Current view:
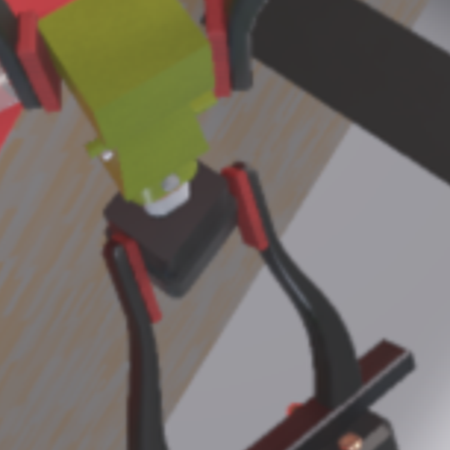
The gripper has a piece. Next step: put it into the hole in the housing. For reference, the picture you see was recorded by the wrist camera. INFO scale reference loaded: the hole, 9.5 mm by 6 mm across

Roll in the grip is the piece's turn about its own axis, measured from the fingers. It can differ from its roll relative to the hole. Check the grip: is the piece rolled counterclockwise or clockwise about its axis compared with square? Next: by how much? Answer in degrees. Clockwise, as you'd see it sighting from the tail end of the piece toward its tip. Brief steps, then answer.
Across its tip, its midline runs from (146,208) to (185,184)
Square in the fingers, that would run from (143,198) to (189,194)
So it's rolled about 29° counterclockwise
Answer: Counterclockwise, 29 deg
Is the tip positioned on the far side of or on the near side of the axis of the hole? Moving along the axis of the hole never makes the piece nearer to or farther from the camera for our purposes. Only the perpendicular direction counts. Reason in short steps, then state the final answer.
Tip at (166,196), hole at (165,197)
Gap along the axis ≈ 13.0 mm
Pushed straight in, it lands at (172,218)
Its miss has a component of 22.6 px to the near side
Scale that way ≈ 4.81 px/mm
Offset = 22.6 / 4.81 = 4.7 mm
Answer: Near side
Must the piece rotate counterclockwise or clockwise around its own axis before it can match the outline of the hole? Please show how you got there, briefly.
Across its tip, its midline runs from (146,208) to (185,184)
Matched to the hole, that would run from (152,214) to (180,179)
So it's rolled about 20° clockwise
Answer: Counterclockwise
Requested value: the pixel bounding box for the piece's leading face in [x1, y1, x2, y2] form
[144, 178, 187, 215]
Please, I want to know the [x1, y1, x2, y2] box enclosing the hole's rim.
[144, 176, 185, 218]
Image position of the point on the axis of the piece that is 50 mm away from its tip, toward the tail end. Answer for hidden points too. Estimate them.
(133,78)
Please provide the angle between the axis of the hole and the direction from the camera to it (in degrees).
20 deg
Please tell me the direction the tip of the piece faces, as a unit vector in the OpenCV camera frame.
[0.10, 0.49, 0.87]
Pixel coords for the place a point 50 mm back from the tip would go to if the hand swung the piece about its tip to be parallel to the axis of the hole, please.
(133,78)
